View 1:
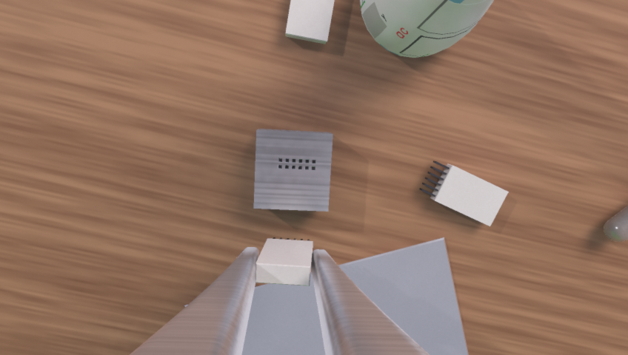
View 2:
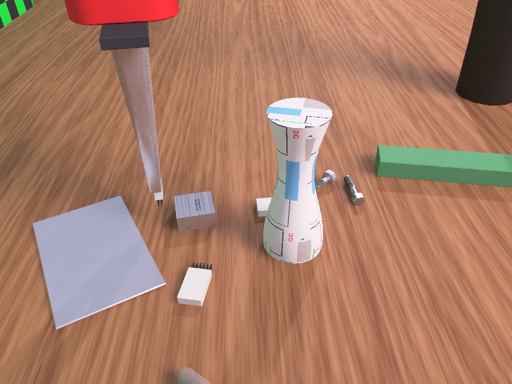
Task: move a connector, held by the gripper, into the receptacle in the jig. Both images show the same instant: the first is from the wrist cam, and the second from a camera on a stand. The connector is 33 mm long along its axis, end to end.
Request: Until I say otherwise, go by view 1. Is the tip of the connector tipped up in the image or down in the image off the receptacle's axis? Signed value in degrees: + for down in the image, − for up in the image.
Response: 0.6

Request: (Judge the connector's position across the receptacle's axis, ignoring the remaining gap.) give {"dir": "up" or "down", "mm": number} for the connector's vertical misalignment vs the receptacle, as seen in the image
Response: {"dir": "down", "mm": 28.4}

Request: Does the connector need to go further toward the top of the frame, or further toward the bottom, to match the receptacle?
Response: Further toward the top

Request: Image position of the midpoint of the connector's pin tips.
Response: (291, 242)

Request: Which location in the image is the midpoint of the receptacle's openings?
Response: (297, 164)

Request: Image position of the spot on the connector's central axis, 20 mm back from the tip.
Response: (286, 260)

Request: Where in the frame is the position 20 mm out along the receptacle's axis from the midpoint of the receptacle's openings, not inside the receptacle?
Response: (298, 171)

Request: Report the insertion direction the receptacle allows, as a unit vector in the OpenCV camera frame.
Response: [-0.06, -0.15, 0.99]

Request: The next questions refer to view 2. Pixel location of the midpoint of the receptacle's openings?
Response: (197, 204)

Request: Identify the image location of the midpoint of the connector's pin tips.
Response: (160, 201)

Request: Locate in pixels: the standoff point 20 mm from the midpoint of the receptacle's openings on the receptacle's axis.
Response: (195, 184)

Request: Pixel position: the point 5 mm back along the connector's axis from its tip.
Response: (159, 195)

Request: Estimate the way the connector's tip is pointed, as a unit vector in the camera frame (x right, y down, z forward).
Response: [0.03, 0.85, 0.53]

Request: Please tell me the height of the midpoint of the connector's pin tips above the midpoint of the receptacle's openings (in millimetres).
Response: 8.1

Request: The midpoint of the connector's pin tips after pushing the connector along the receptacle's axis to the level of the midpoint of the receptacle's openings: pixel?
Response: (161, 209)

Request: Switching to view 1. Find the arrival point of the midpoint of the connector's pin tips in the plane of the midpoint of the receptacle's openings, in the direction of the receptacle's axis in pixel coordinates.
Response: (291, 236)

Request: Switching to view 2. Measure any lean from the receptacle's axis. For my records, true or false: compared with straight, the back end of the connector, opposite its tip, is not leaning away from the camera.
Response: False

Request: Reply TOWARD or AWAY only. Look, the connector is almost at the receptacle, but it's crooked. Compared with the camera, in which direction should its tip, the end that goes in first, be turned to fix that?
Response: AWAY
